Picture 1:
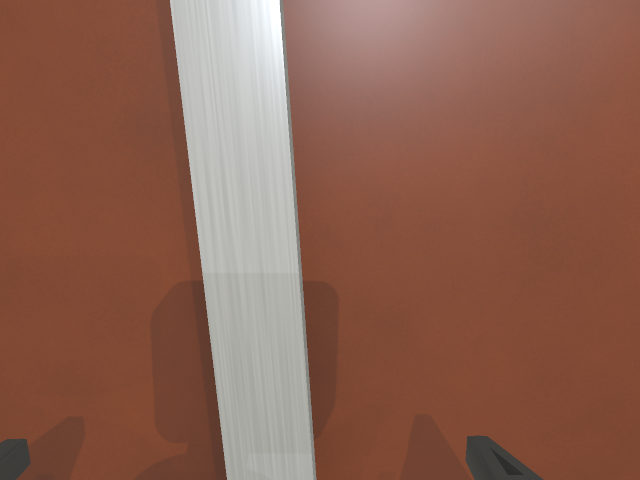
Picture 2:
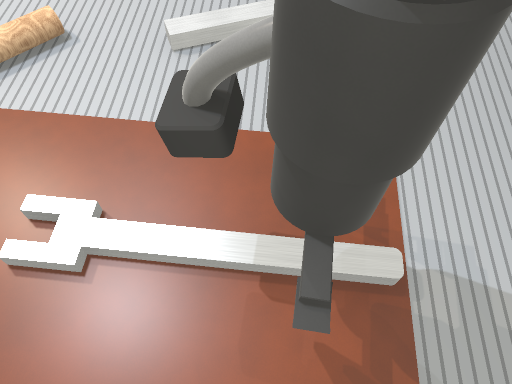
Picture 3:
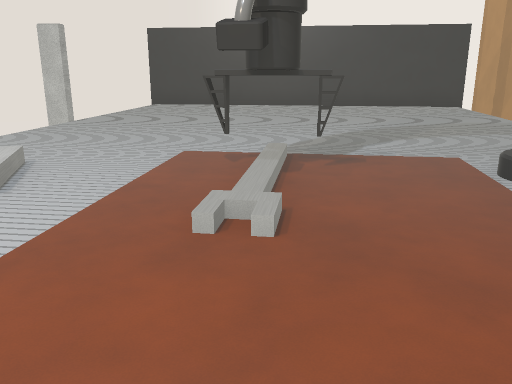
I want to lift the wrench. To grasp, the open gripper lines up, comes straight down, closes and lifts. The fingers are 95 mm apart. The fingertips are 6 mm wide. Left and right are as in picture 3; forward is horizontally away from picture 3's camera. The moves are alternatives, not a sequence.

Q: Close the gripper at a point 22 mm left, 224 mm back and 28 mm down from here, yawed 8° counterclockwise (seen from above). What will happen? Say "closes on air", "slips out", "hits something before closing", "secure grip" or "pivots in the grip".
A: closes on air

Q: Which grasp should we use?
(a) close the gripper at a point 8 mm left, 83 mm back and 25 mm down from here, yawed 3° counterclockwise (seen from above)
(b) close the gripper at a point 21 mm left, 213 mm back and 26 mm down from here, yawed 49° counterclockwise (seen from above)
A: (a)

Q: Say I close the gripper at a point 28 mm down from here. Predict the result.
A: It swings in the fingers, since they grip too far from its center of mass.

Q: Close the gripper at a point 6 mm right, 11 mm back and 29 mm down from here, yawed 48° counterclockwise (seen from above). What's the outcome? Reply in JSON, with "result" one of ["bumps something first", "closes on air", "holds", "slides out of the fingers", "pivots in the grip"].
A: {"result": "pivots in the grip"}
